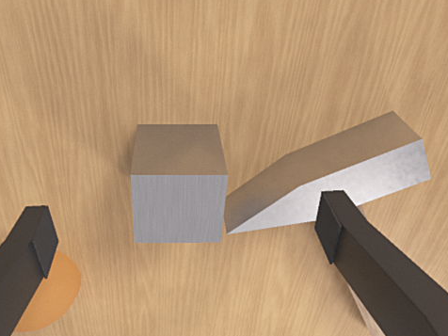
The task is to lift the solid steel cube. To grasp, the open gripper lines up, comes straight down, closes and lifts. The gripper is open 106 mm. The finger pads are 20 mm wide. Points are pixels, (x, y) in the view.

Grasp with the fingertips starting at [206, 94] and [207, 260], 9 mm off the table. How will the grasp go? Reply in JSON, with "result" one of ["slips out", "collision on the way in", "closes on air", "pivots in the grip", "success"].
{"result": "success"}
